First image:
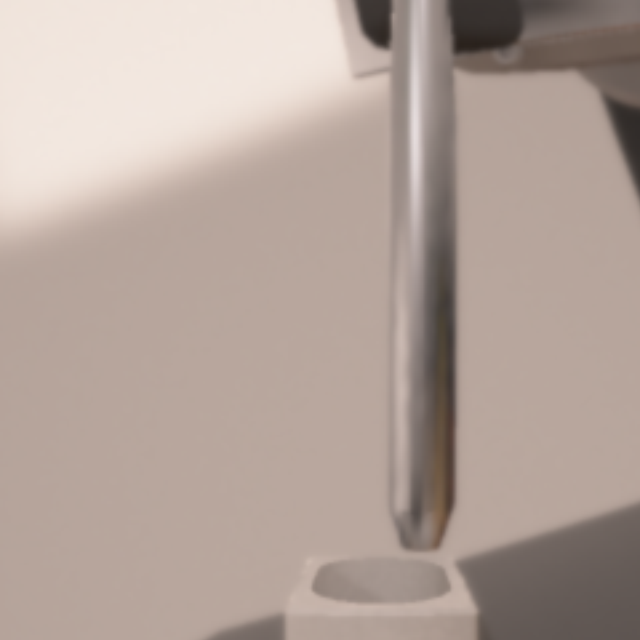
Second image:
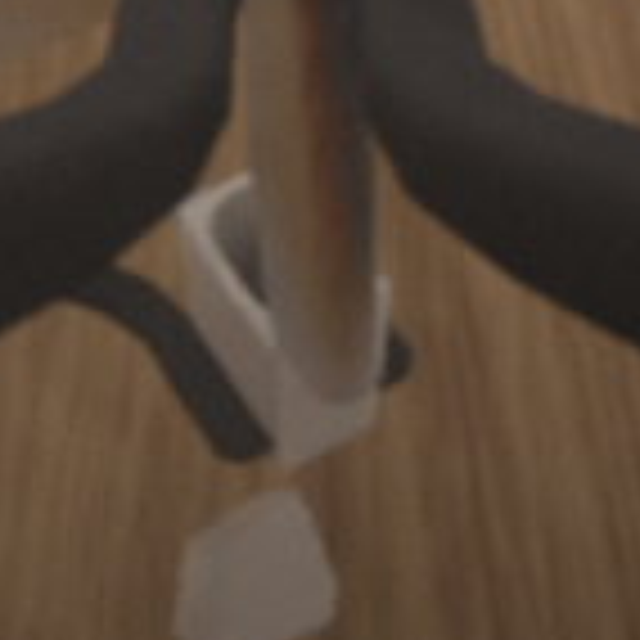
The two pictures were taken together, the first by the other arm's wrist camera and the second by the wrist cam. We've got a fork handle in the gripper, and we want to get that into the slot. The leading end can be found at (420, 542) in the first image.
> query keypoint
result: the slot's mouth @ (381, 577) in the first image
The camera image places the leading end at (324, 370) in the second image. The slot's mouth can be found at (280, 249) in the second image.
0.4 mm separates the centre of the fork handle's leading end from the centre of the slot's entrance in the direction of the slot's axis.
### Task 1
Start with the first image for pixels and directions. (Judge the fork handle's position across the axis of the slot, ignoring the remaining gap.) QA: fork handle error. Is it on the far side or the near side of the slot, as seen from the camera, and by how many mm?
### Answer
Far side, 13.0 mm

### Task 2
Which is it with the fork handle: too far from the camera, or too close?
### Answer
Too far from the camera, 13.0 mm.

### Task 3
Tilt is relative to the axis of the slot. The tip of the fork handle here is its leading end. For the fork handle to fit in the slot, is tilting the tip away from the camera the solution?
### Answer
No

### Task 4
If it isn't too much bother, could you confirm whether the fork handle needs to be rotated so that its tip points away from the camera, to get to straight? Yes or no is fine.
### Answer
No
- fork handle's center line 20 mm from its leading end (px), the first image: (421, 317)
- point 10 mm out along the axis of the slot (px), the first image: (381, 442)
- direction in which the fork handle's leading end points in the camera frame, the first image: [0.00, 0.98, 0.18]
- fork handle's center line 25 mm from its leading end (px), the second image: (315, 240)
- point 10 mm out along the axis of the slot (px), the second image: (278, 201)
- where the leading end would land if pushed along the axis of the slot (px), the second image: (324, 371)
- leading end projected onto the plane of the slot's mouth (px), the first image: (420, 546)

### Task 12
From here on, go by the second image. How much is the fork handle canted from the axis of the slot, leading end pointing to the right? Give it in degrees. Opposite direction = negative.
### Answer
2.0

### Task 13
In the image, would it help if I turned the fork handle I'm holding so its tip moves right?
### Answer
No
